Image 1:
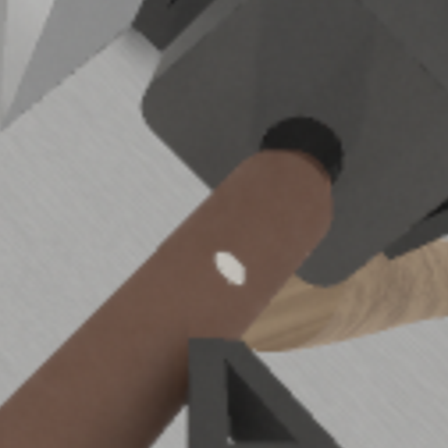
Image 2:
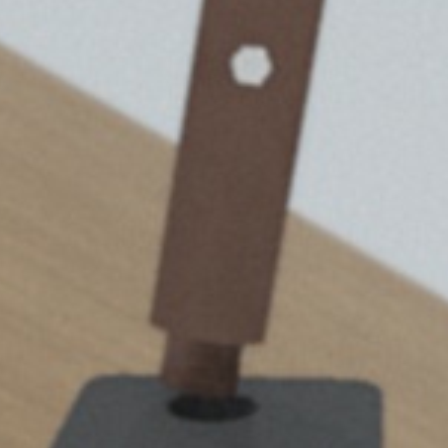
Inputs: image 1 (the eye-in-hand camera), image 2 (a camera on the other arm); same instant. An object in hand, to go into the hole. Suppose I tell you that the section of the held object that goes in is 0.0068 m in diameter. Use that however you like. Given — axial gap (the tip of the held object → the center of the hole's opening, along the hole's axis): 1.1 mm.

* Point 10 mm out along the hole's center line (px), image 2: (211, 293)
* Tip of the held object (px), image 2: (197, 387)
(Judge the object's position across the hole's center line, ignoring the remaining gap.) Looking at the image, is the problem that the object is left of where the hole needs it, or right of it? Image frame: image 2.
It's left of it.
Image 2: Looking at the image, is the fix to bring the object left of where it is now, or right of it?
The fix is to bring it right.
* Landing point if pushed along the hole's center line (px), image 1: (298, 178)
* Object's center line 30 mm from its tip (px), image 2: (257, 35)
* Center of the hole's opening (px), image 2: (212, 406)
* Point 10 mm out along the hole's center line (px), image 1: (289, 198)
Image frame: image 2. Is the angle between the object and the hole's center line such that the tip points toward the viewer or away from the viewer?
Toward
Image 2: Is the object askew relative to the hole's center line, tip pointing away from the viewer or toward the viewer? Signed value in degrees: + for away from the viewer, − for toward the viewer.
-7
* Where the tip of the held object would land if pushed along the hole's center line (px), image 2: (197, 399)
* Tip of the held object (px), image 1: (297, 183)
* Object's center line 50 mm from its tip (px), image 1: (78, 426)
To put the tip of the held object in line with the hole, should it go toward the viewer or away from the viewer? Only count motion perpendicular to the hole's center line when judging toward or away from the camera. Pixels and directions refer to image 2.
Toward
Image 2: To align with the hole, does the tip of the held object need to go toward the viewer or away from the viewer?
Toward
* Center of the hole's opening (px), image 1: (301, 156)
